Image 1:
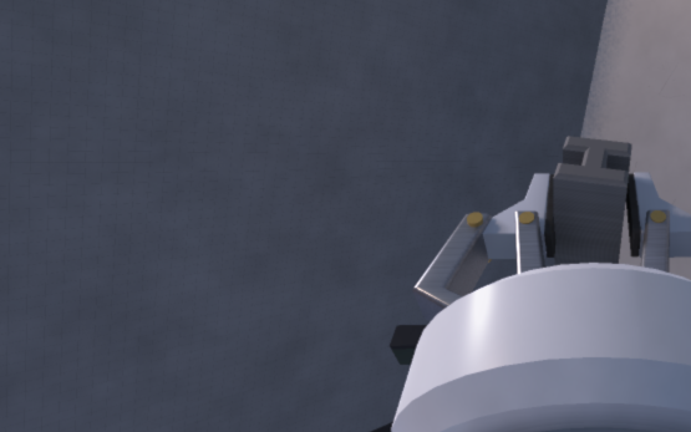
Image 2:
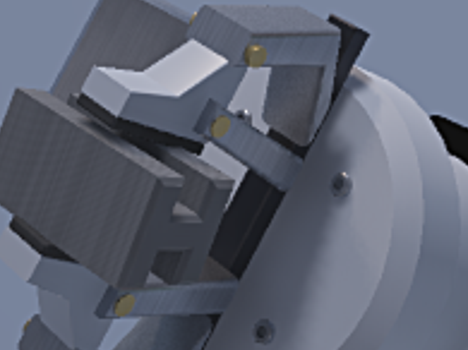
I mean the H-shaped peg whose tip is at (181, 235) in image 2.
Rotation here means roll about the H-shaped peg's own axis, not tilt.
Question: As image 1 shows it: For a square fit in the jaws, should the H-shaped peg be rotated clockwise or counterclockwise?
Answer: counterclockwise
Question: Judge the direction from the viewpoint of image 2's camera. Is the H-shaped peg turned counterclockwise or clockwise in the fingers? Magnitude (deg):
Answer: 8 degrees counterclockwise
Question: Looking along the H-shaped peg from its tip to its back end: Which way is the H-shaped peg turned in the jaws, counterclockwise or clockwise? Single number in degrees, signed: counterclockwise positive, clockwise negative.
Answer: 8
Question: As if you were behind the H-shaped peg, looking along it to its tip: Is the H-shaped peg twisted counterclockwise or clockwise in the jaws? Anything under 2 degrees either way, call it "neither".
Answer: clockwise
